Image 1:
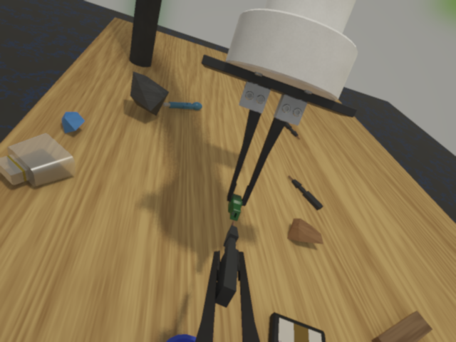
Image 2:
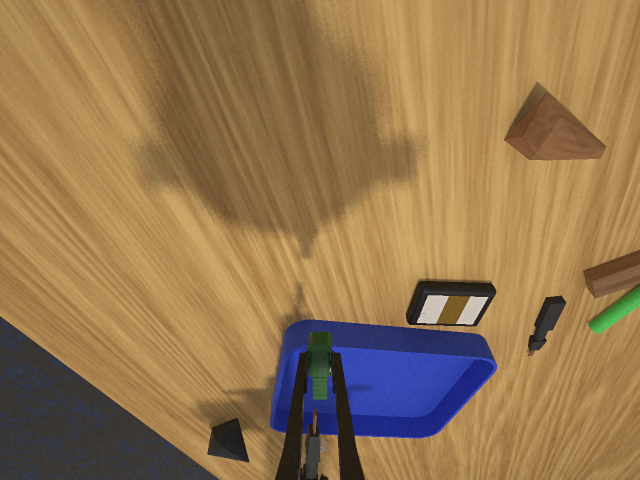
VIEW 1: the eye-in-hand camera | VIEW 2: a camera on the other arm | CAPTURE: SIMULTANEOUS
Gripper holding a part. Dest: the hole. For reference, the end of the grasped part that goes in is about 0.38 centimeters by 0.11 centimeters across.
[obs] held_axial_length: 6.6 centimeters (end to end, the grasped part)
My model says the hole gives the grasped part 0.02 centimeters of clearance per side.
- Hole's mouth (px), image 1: (235, 215)
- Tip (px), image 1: (232, 222)
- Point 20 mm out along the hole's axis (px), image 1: (235, 230)
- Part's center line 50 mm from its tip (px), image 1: (227, 271)
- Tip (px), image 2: (315, 412)
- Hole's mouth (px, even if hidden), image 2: (319, 392)
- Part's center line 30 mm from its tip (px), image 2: (311, 463)
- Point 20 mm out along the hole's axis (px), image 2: (319, 429)
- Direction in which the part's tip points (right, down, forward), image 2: [0.06, -0.93, -0.36]
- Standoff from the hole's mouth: 10.8 mm
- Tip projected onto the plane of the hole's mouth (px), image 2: (315, 391)
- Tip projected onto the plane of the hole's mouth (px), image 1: (232, 214)

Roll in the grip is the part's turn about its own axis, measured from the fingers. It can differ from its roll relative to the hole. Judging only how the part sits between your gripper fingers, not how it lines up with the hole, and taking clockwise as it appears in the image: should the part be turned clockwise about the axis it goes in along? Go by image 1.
No

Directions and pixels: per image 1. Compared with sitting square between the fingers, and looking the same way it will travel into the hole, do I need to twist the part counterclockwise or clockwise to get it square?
counterclockwise

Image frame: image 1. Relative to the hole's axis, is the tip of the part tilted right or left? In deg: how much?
Right, 3°

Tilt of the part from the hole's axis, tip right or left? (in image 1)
Right

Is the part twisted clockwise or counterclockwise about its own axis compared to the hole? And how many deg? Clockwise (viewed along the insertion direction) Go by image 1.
Unclear from this view: somewhere between 23° clockwise and 9° counterclockwise. A closer look or another angle would help.

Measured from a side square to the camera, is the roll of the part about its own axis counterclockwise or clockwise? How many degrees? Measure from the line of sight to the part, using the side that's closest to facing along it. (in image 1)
Hard to tell from this view: somewhere between 40° clockwise and 9° counterclockwise. A closer look or another angle would help.

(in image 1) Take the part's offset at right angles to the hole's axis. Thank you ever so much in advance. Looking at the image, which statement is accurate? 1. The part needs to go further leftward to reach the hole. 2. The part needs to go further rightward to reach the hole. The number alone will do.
2

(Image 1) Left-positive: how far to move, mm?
-1.8 mm

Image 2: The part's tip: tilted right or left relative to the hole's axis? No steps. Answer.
Right

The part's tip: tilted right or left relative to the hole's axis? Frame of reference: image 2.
Right
